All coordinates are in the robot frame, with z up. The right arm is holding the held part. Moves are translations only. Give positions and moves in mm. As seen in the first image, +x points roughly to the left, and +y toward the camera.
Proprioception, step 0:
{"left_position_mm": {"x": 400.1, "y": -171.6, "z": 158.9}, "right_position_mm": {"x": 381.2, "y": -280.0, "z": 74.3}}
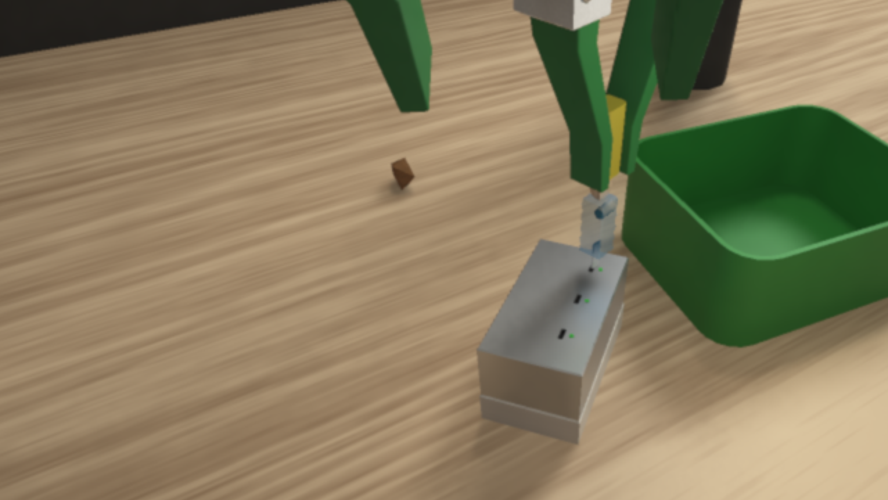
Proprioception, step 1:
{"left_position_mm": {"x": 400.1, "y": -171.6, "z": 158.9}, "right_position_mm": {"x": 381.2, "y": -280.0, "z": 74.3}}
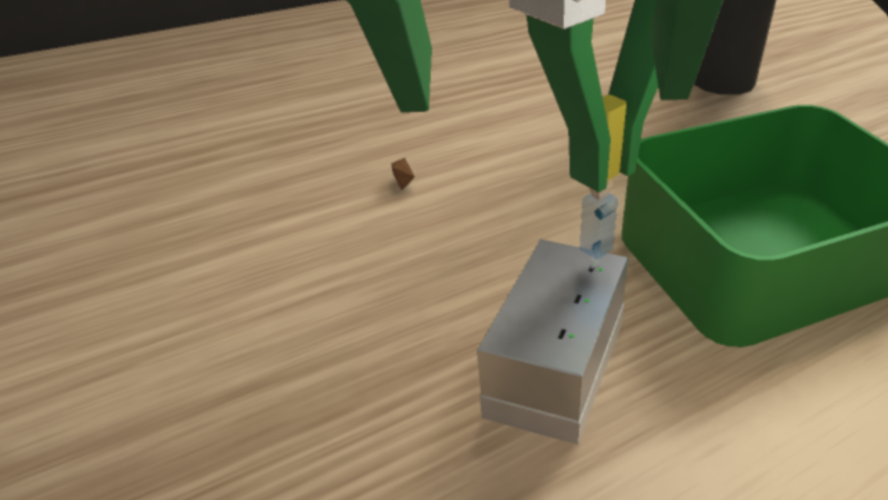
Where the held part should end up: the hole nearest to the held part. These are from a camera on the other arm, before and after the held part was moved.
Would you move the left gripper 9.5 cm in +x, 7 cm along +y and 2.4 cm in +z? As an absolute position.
{"x": 495.1, "y": -101.6, "z": 182.9}
